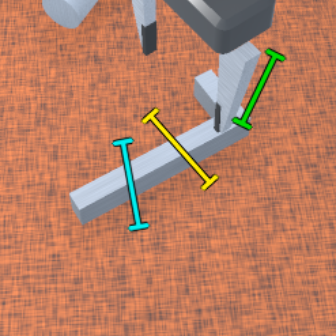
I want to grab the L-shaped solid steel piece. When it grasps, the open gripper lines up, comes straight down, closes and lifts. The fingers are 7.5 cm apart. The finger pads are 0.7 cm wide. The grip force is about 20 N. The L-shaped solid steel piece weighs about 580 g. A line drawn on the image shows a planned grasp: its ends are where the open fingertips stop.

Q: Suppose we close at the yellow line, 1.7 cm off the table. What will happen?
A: It's held firmly, and lifts cleanly.
